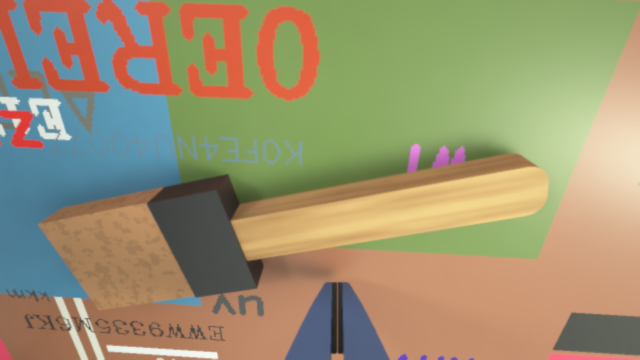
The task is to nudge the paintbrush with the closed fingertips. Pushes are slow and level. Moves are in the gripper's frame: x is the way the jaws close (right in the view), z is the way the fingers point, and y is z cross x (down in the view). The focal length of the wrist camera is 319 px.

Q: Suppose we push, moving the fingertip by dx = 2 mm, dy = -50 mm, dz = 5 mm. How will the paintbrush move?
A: It slides, and turns counterclockwise by about 20° (seen from above).

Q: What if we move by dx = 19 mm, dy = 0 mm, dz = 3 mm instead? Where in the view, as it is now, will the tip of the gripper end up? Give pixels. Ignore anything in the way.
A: [381, 280]

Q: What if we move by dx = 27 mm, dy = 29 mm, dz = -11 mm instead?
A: [400, 352]

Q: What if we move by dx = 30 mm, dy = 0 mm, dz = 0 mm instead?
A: [410, 285]
